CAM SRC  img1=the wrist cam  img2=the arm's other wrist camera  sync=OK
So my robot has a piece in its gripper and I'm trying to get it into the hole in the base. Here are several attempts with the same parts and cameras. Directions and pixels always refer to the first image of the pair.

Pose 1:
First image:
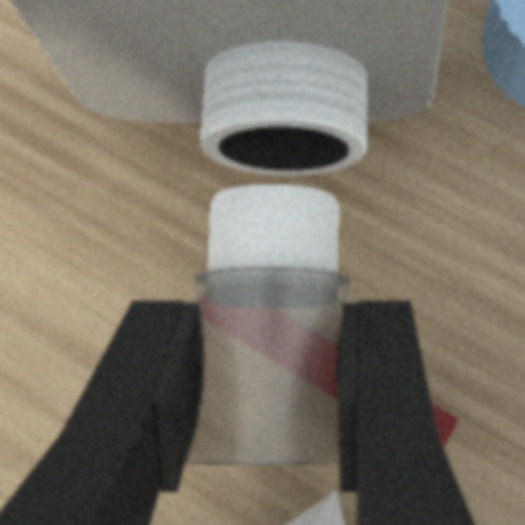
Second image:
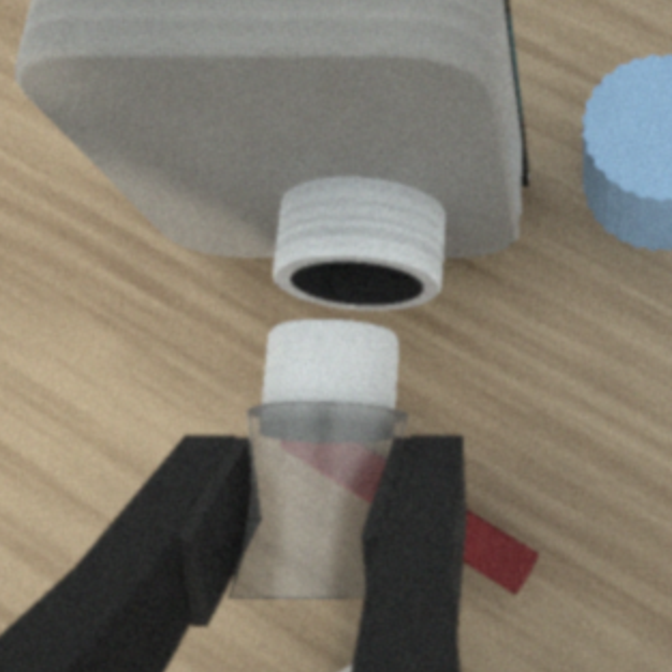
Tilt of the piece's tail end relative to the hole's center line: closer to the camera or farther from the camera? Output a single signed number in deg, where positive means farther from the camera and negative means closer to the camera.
4
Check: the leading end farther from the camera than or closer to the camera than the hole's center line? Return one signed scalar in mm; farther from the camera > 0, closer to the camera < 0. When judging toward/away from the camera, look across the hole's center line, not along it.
-11.2

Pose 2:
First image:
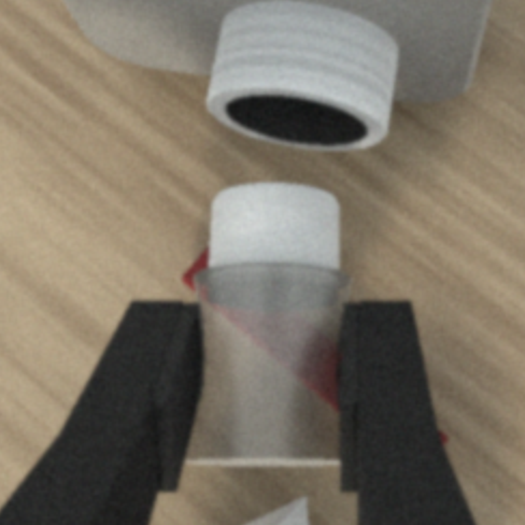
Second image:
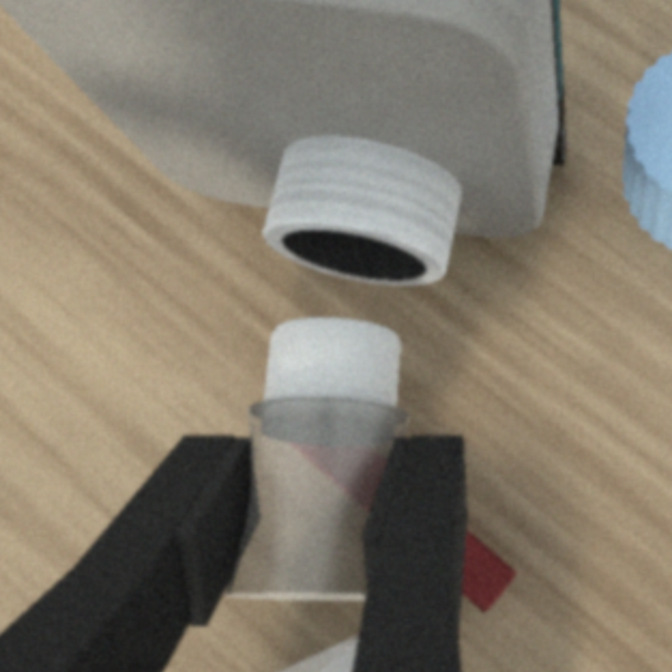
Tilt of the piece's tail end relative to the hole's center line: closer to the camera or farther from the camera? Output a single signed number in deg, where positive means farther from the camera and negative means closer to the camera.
-2
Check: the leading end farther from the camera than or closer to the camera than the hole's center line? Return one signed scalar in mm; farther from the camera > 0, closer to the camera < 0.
6.2
